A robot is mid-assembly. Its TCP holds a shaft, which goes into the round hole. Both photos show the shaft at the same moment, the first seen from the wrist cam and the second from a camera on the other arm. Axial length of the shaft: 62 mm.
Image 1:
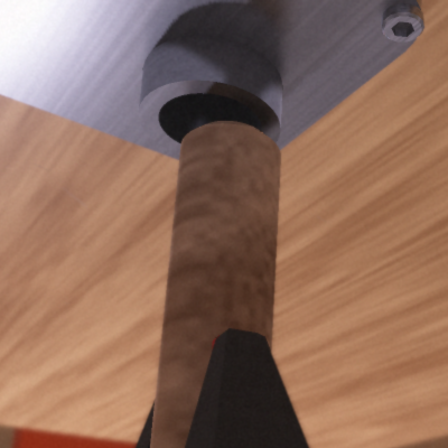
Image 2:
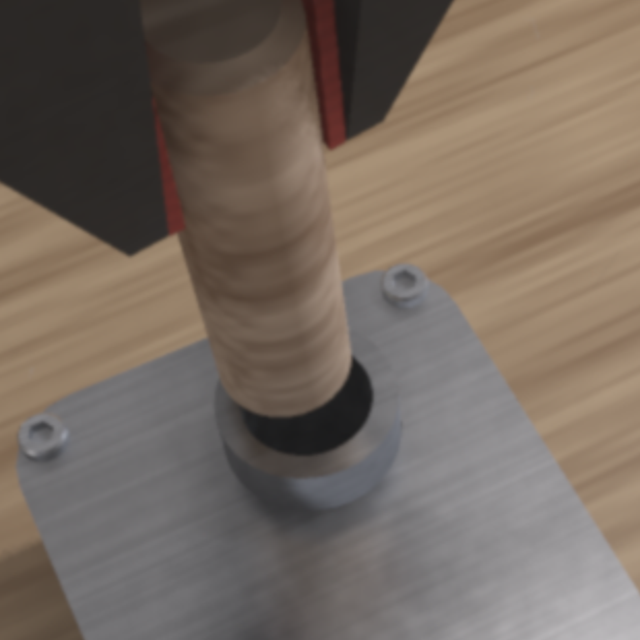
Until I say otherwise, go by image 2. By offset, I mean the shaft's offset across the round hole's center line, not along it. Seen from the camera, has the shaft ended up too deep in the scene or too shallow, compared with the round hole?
Too deep
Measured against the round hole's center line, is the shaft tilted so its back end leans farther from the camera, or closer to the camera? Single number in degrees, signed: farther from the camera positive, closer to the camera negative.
-1
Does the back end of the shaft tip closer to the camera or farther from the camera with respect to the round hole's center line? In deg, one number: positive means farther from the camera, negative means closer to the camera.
-1
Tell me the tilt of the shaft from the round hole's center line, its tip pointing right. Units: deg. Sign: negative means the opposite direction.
1
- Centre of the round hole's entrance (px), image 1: (210, 124)
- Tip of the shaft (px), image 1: (232, 143)
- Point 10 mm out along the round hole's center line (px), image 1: (206, 174)
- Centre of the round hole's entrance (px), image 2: (306, 397)
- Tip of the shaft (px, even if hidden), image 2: (285, 366)
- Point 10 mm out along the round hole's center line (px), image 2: (298, 355)
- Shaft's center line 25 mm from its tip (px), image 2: (261, 252)
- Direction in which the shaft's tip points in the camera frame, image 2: [0.01, 0.44, 0.90]
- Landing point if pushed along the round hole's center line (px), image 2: (288, 377)
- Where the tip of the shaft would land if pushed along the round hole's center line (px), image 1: (232, 130)
